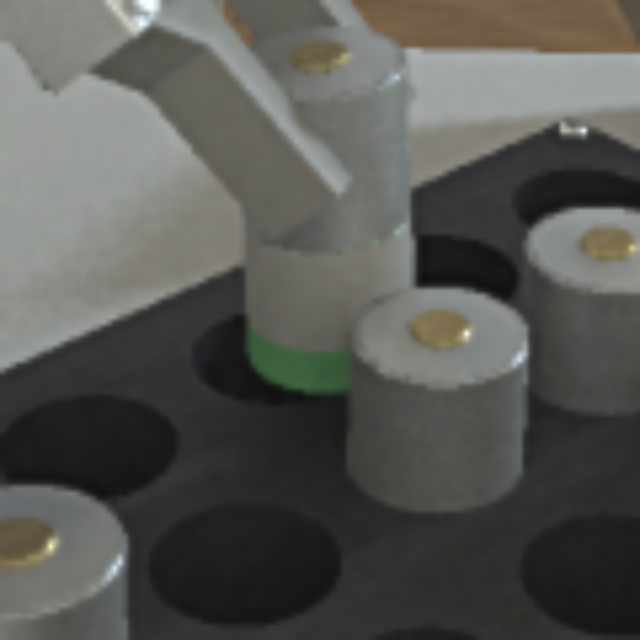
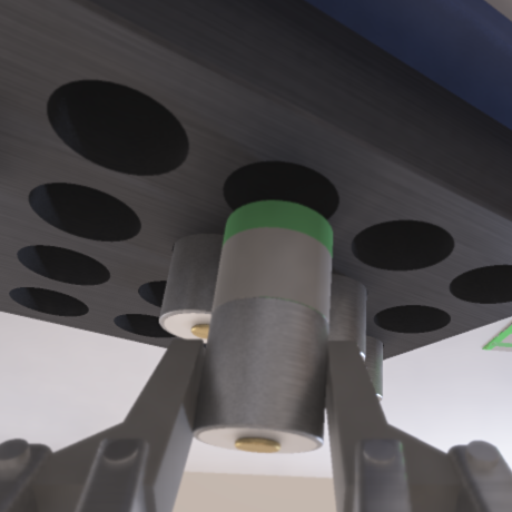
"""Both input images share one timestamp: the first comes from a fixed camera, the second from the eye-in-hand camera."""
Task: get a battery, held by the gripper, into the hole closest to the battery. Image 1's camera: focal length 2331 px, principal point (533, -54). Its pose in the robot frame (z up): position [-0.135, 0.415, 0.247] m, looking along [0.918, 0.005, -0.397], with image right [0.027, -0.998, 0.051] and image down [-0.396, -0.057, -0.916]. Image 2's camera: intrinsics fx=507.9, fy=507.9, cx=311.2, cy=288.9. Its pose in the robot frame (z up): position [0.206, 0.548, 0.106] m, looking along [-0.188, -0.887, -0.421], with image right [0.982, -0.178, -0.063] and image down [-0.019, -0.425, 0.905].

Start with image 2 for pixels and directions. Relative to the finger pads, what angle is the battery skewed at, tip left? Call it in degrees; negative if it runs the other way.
-4
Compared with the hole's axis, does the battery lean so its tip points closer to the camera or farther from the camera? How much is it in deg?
farther, 3°
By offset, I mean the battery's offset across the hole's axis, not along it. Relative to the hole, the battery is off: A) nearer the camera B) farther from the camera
B
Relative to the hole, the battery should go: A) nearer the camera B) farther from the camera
A
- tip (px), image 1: (332, 348)
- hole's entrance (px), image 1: (276, 355)
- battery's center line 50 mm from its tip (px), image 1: (319, 60)
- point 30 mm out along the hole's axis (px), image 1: (277, 189)
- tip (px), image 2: (279, 232)
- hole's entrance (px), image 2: (281, 198)
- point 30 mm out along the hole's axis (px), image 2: (268, 320)
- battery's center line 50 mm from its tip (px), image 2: (258, 442)
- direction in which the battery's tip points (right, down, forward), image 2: [0.06, -0.88, 0.47]
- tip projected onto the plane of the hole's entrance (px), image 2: (281, 220)
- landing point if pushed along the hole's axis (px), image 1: (331, 366)
